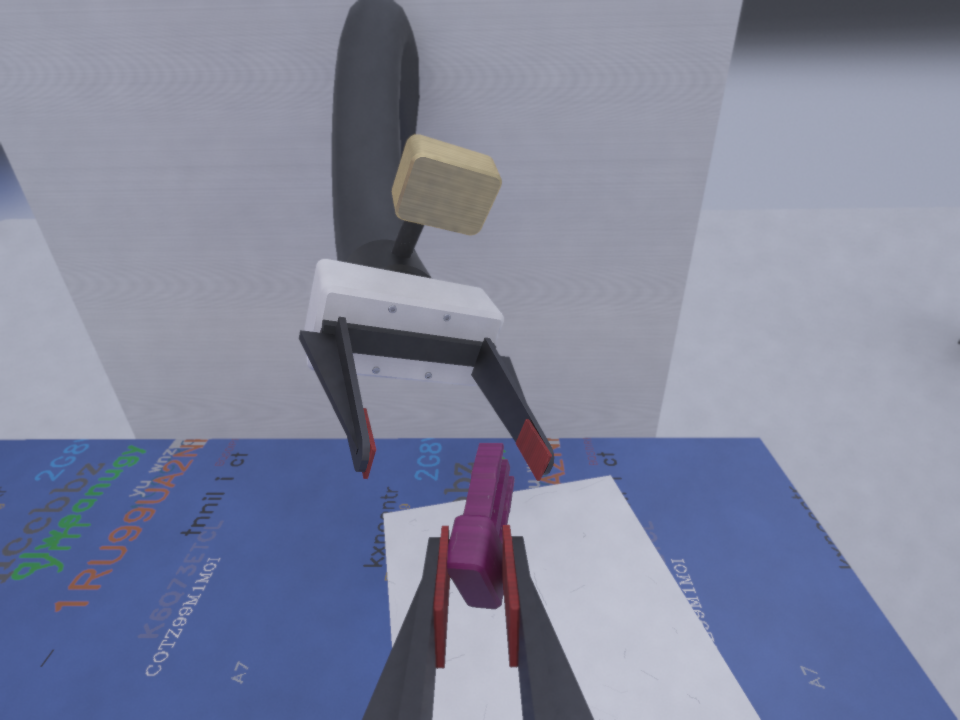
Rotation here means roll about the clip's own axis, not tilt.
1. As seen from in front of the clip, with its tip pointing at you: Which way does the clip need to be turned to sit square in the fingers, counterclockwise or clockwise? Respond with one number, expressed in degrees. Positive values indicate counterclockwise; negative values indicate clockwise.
13.8
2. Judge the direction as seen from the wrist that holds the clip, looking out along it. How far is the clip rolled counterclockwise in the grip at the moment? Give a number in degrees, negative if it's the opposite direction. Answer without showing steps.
13.8
